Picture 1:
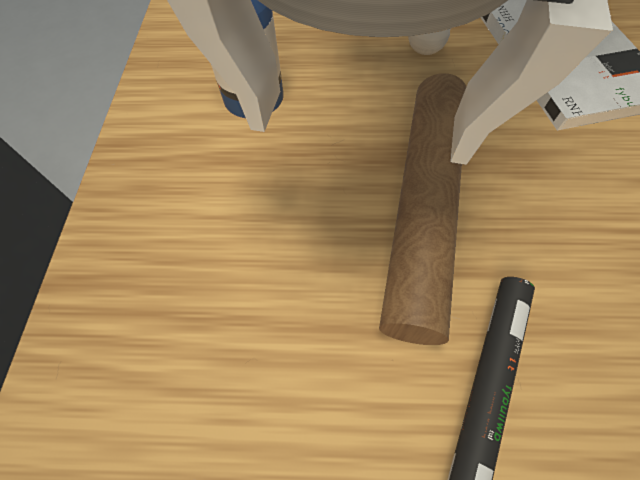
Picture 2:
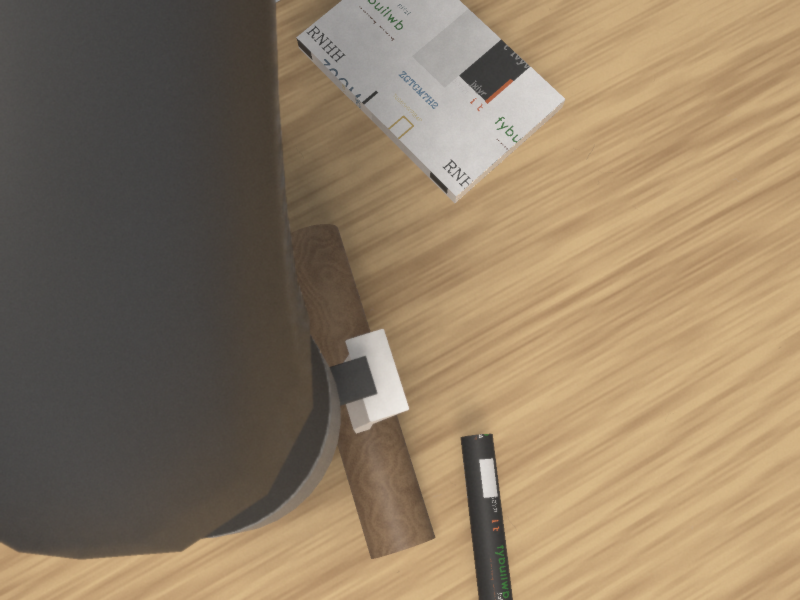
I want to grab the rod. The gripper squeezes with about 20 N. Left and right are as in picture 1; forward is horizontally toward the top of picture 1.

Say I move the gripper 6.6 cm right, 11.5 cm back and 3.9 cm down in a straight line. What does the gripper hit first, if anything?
Nothing
